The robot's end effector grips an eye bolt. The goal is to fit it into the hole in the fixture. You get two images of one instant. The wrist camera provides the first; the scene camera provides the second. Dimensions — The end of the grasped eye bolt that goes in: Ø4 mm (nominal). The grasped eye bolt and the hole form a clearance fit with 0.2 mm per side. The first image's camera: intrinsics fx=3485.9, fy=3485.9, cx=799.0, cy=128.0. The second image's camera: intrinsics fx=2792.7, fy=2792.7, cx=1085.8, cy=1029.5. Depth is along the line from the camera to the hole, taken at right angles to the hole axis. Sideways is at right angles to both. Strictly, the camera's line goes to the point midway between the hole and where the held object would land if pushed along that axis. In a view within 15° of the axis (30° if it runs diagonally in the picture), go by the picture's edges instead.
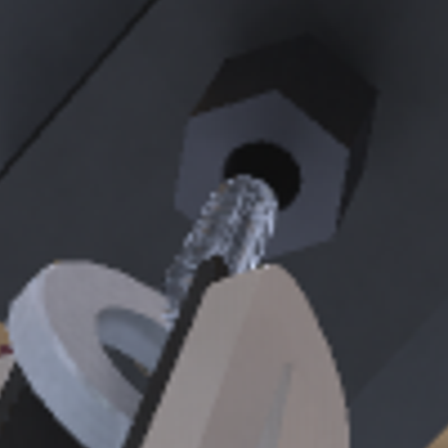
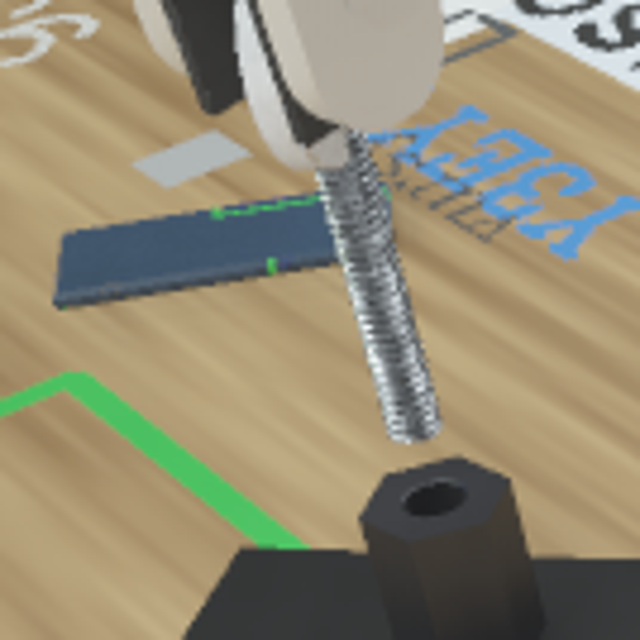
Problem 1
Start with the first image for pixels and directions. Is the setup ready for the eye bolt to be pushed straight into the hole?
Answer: Yes. It's lined up and straight, so push it straight in.
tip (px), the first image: (245, 207)
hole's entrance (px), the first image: (261, 178)
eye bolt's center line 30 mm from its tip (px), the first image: (143, 396)
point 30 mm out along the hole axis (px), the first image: (165, 356)
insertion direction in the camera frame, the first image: [0.02, -0.29, 0.96]
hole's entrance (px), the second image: (434, 498)
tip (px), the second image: (416, 431)
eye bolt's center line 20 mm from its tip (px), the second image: (344, 166)
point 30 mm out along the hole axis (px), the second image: (326, 102)
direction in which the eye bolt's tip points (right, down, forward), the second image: [0.07, 0.72, 0.69]
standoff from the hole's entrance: 6 mm
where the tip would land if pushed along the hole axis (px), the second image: (434, 498)
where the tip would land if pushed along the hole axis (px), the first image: (261, 178)
